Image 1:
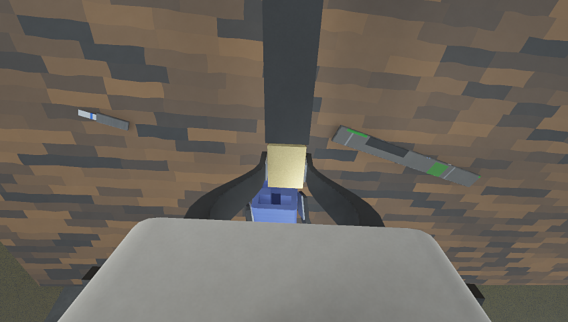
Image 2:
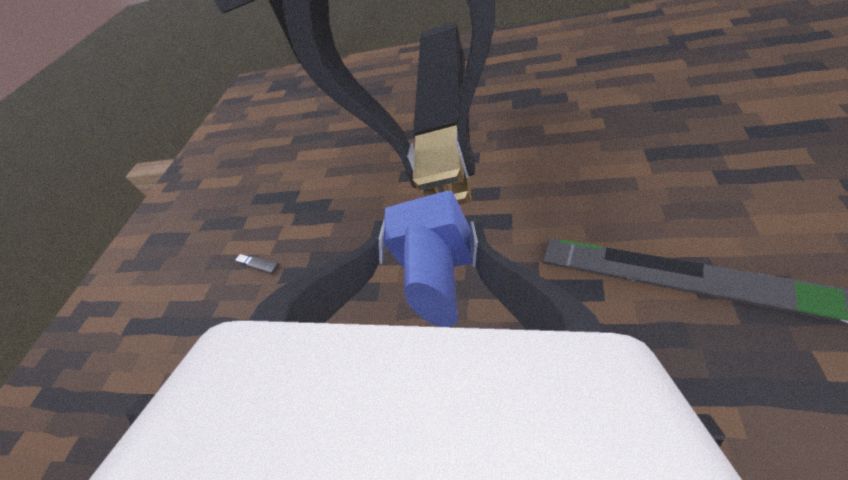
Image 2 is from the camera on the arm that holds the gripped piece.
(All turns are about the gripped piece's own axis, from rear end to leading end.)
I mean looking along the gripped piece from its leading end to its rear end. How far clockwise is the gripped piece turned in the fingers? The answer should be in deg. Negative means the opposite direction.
21
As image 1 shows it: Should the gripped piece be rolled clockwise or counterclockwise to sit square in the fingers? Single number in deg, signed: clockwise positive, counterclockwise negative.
-21
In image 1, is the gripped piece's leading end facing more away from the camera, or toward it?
toward
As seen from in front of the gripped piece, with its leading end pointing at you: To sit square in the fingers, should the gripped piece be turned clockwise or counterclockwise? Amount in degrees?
counterclockwise, 21°
